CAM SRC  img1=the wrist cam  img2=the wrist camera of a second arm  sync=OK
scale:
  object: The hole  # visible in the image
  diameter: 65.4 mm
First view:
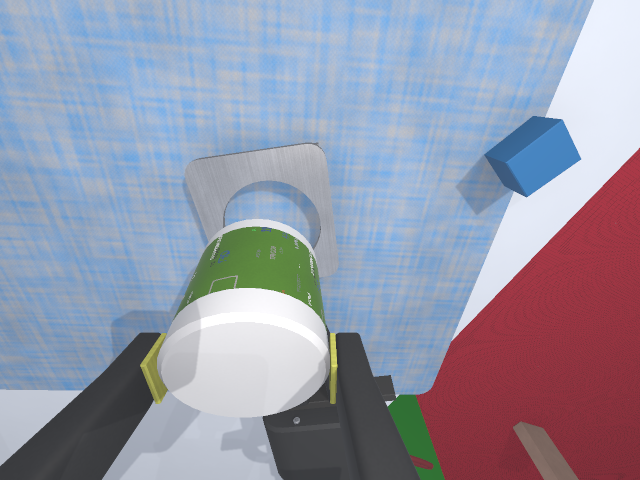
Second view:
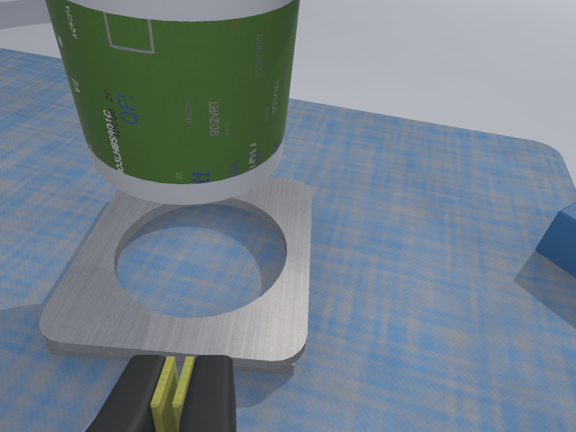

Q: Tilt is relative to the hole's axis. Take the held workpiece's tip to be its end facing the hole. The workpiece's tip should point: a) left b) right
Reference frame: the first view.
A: b
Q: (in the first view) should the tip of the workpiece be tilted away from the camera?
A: yes
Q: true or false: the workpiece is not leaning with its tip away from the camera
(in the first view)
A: true
